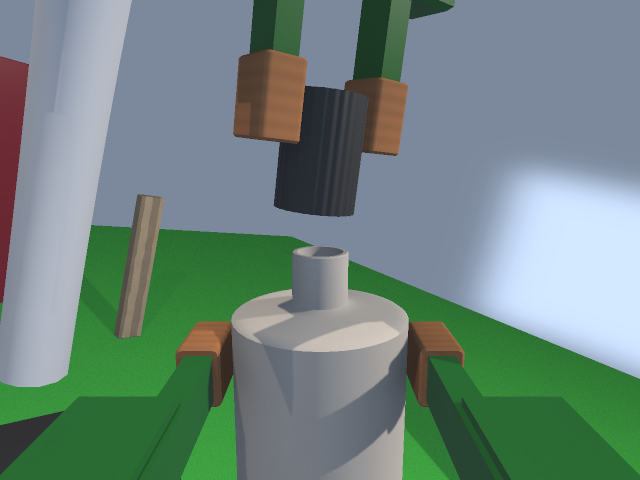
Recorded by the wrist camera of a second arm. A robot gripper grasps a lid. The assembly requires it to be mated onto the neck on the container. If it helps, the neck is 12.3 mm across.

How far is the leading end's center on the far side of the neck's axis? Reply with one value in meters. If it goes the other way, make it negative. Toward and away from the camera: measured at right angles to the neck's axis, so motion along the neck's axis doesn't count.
-0.0009

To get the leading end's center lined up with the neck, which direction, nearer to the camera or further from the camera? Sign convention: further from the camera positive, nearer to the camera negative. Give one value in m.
0.0009

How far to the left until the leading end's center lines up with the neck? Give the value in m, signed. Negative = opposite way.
-0.0014

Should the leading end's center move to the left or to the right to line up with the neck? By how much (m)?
0.0014 m right

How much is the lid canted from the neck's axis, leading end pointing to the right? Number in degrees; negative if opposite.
-6
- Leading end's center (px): (313, 209)
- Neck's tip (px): (320, 251)
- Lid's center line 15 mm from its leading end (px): (321, 137)
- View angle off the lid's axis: 83°
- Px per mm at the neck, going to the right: 4.6
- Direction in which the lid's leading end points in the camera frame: [-0.11, 0.97, 0.19]
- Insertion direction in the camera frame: [0.00, 0.98, 0.19]
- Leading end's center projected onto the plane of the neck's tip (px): (313, 252)
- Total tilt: 6°
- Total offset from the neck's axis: 0.0016 m
